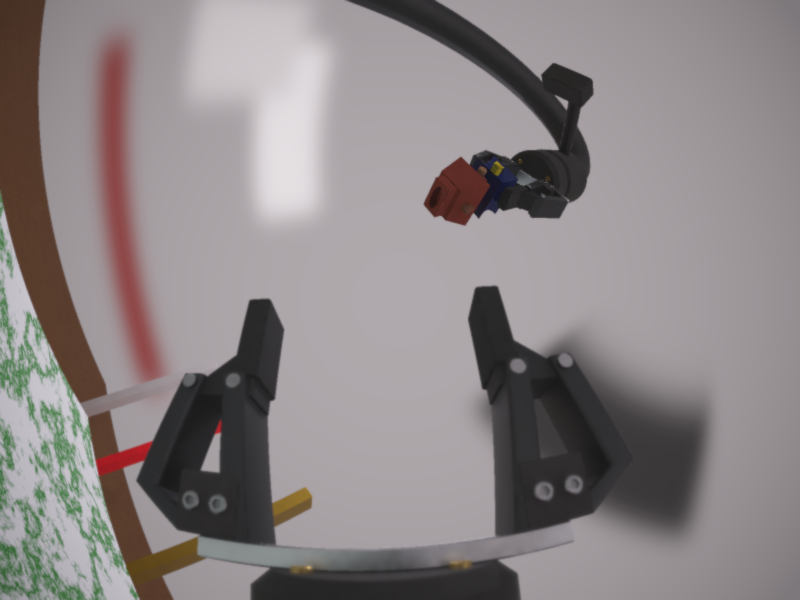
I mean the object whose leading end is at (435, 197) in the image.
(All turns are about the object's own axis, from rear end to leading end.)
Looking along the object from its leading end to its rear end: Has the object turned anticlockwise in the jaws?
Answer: no

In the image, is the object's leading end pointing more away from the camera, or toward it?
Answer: toward

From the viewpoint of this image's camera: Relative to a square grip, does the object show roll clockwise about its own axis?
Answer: yes

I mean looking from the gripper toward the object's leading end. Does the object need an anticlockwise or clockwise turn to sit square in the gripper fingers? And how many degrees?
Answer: clockwise, 11 degrees
